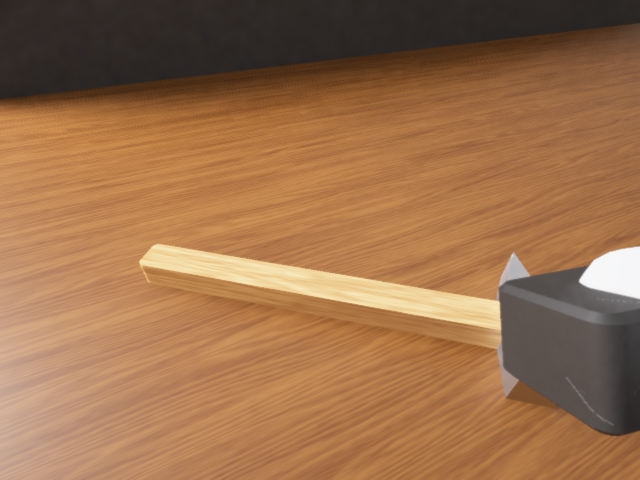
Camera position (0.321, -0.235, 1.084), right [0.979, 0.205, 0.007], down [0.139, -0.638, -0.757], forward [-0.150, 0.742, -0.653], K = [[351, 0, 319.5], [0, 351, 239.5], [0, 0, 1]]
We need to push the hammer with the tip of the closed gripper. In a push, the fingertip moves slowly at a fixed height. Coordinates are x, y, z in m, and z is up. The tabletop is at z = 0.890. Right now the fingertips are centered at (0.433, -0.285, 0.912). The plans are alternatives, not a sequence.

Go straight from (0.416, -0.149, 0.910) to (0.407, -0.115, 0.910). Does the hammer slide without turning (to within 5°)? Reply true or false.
true

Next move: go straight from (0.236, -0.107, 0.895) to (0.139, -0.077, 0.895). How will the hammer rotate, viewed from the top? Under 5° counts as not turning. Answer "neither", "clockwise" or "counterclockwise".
neither

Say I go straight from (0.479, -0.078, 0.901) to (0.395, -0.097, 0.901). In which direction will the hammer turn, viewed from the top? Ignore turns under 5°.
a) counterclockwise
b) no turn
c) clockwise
c
